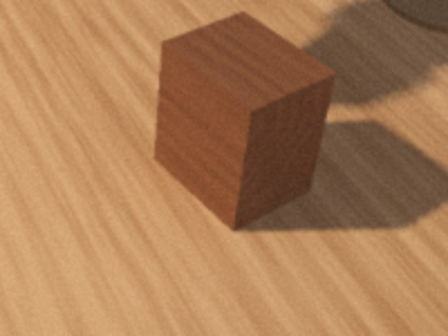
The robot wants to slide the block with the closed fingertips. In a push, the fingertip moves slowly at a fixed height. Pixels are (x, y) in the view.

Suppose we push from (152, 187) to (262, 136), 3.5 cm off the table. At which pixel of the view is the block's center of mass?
(238, 118)

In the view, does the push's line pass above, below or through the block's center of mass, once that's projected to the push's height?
Below it

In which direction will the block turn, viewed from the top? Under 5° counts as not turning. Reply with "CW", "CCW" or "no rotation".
CCW
